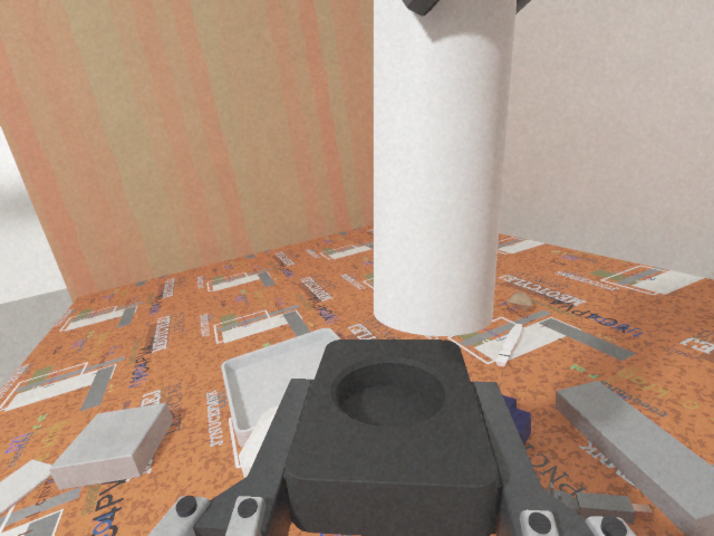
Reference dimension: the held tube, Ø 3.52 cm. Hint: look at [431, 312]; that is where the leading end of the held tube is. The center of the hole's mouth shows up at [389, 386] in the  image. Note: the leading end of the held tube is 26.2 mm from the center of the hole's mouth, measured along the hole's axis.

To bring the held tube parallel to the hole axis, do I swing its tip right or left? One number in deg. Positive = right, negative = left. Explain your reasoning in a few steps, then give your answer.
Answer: Tip at [431, 312]
50 mm back along its center line: [437, 140]
If it were straight, that would be at [433, 139]
The difference has a component of 5.0 px right
At about 3.76 px/mm, that's 5.0 / 3.76 = 1.3 mm
Its tail end leans asin(1.3 / 50) = 1° that way, so its tip points left
Answer: +1
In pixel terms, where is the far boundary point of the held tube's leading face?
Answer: [428, 294]
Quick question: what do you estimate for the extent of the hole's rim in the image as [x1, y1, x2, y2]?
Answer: [335, 359, 445, 423]
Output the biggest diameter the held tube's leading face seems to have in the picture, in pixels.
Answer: 118
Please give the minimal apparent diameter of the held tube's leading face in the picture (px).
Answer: 41
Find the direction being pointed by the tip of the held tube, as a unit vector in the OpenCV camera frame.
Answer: [0.01, 0.97, 0.24]
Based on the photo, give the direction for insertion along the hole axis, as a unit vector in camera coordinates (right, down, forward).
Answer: [0.04, 0.96, 0.29]
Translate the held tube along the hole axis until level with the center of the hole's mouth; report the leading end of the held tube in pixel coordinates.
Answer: [430, 387]
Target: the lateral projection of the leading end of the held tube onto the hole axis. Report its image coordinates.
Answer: [388, 312]
